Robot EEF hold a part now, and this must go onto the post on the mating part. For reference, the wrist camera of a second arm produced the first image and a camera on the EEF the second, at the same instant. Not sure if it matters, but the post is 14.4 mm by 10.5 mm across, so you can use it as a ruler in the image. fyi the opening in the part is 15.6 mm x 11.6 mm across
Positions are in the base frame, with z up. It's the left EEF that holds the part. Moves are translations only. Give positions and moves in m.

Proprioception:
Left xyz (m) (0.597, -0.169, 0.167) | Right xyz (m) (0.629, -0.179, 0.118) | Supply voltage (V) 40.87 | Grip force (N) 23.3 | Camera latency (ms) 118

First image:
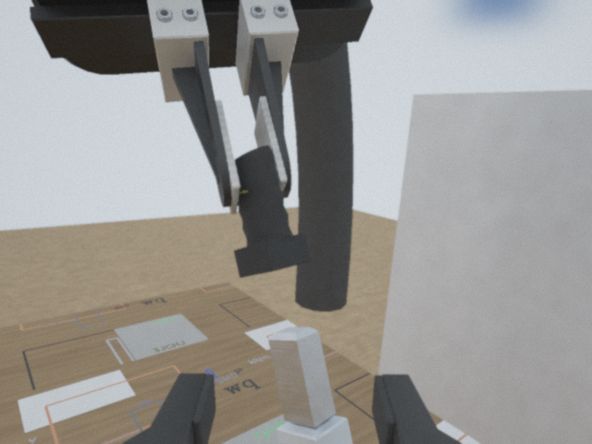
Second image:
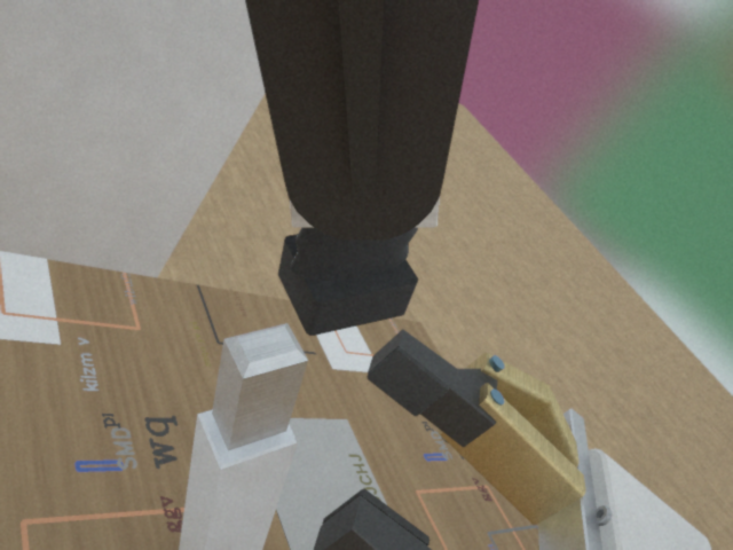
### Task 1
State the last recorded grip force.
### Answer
23.3 N
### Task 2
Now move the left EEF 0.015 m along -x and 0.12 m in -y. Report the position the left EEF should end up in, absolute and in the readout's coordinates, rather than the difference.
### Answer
(0.582, -0.289, 0.167)
